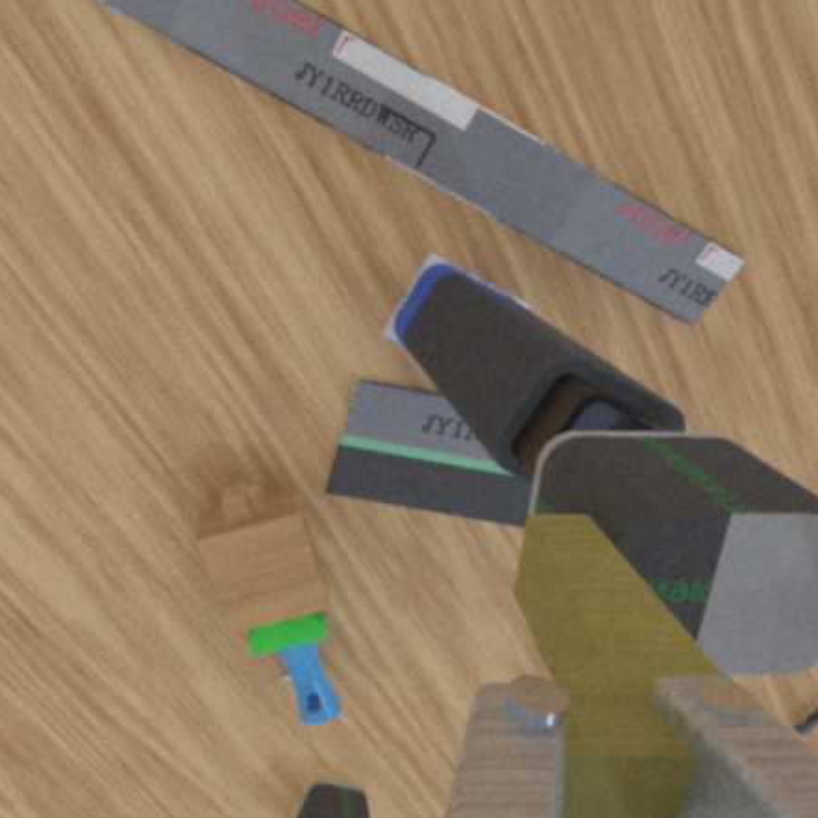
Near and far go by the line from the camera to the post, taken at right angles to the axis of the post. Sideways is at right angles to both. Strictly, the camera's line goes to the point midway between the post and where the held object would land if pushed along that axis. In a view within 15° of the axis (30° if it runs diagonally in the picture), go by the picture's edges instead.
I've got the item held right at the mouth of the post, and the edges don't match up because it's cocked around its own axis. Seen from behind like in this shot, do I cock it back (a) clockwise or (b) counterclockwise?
a

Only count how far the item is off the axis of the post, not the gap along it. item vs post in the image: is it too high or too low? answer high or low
low

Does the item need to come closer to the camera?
No.
